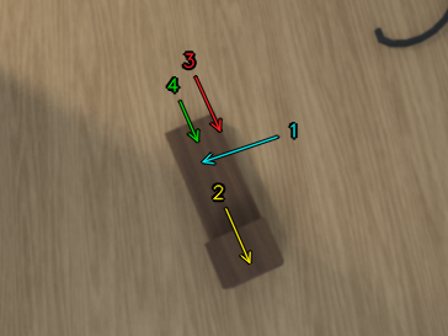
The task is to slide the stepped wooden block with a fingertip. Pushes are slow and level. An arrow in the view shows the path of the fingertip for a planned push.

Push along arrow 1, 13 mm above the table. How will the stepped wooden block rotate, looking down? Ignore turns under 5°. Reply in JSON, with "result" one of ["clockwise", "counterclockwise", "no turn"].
{"result": "counterclockwise"}
